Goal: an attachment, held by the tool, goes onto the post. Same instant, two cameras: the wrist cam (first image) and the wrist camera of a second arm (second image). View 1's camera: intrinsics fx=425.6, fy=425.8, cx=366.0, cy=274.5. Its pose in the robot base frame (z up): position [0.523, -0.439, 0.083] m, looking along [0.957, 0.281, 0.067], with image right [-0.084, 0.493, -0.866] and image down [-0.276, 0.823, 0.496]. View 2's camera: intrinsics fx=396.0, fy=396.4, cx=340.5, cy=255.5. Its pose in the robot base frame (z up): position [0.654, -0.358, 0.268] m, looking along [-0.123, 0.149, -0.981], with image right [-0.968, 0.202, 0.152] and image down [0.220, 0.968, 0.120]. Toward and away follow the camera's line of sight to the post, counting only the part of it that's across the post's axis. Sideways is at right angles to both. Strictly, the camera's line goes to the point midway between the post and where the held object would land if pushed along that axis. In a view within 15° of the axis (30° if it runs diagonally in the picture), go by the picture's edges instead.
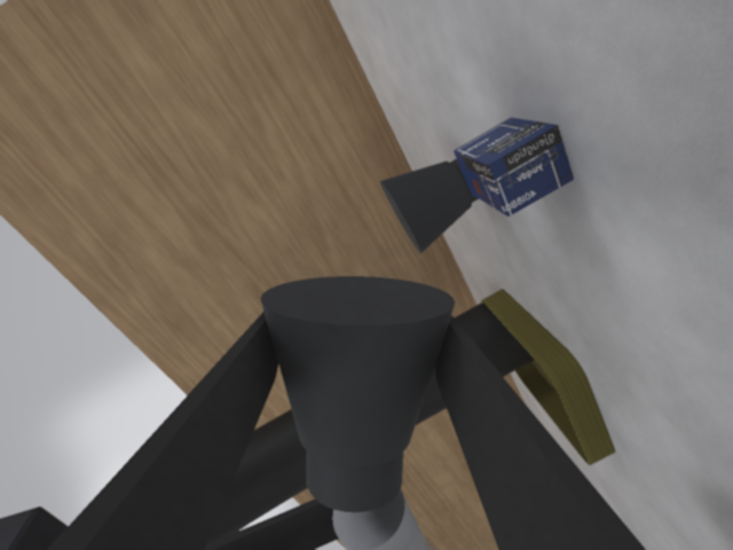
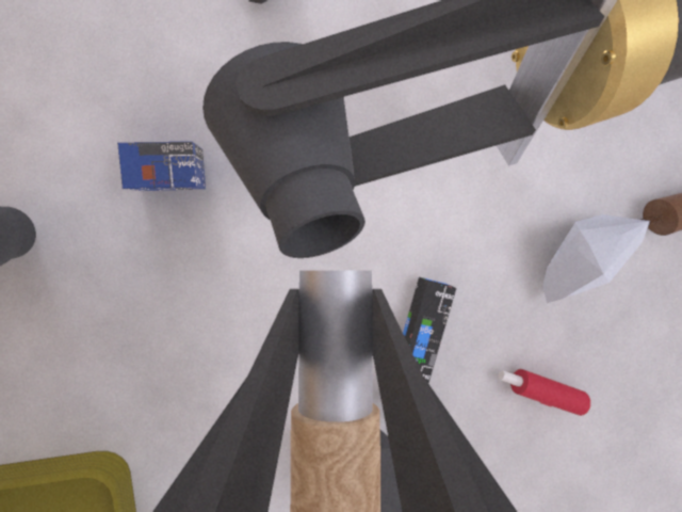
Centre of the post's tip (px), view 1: (368, 509)
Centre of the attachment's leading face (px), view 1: (354, 477)
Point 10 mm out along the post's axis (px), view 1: (358, 492)
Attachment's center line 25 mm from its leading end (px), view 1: (355, 409)
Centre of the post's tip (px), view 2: (335, 270)
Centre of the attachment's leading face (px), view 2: (323, 236)
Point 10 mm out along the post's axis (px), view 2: (335, 242)
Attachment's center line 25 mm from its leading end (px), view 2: (302, 179)
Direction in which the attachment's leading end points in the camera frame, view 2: [0.33, 0.87, -0.37]
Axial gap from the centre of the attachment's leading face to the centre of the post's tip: 11.9 mm
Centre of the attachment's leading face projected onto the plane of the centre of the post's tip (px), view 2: (323, 270)
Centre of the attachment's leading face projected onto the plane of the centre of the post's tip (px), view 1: (365, 497)
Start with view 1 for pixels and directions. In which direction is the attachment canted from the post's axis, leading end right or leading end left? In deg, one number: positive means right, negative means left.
-26
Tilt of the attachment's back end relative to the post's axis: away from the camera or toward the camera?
Away
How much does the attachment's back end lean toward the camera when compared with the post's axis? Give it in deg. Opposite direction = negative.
-10
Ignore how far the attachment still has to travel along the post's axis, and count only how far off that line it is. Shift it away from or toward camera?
Toward
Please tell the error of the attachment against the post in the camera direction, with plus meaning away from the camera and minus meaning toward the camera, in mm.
+4.4 mm
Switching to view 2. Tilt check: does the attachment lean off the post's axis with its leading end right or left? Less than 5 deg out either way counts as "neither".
Right
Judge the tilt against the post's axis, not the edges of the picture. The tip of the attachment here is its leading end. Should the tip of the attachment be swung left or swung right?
It should be swung left.
